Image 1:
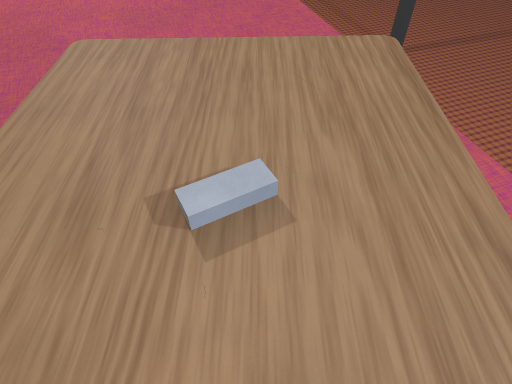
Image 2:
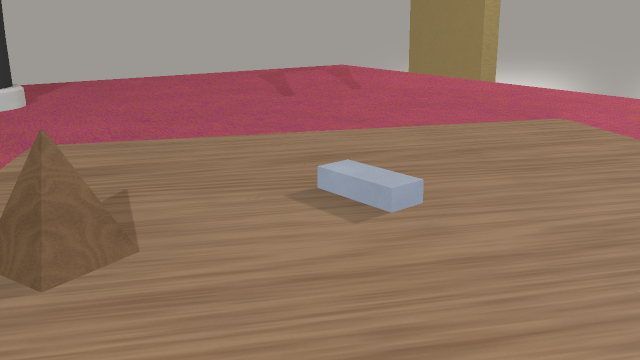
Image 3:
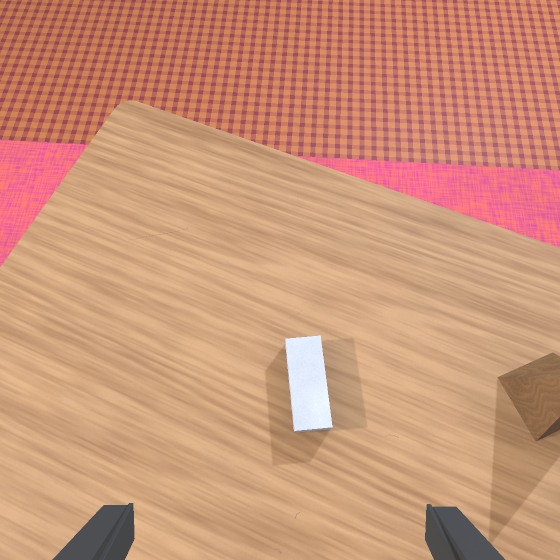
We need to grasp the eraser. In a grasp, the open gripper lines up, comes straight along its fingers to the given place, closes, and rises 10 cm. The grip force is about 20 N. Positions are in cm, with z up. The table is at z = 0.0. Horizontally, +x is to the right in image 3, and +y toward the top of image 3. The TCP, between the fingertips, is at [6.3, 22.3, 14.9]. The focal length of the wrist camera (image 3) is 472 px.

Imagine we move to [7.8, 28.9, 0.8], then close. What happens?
It's held firmly, and lifts cleanly.

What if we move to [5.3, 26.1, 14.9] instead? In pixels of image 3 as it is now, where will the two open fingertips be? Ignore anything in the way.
[113, 368] and [372, 369]

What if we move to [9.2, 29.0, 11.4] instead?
[259, 312] and [453, 313]

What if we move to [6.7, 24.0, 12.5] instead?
[173, 452] and [406, 453]

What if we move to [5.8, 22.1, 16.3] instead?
[88, 539] and [419, 540]

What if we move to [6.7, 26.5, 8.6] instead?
[199, 392] and [377, 392]

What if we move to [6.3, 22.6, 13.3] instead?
[152, 504] and [407, 505]
